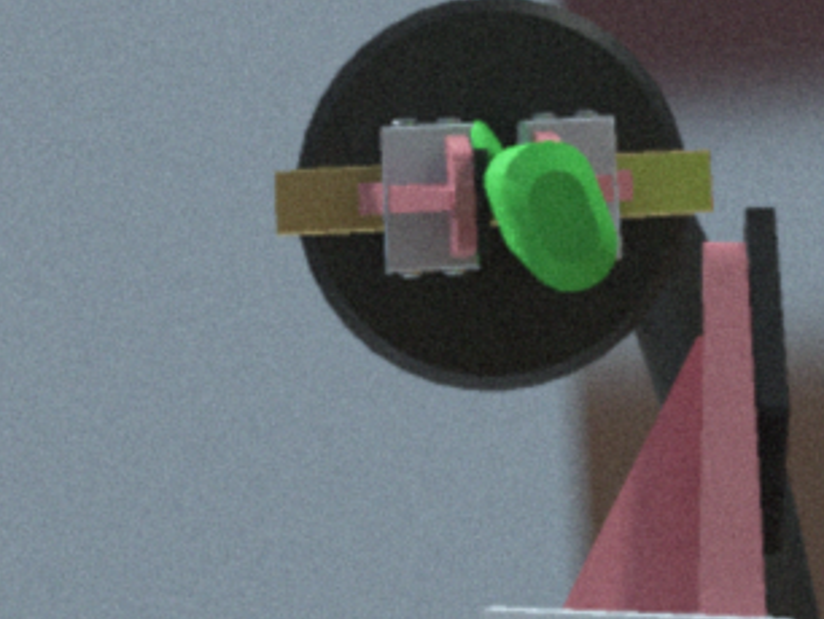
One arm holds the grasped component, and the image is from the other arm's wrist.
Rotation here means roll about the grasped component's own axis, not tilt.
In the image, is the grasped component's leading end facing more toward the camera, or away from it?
Toward
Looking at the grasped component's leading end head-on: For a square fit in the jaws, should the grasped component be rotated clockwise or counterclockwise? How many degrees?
19 degrees clockwise
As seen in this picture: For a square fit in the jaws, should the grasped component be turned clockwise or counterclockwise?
Clockwise
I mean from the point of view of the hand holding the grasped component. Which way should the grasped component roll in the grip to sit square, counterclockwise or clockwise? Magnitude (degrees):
19 degrees counterclockwise
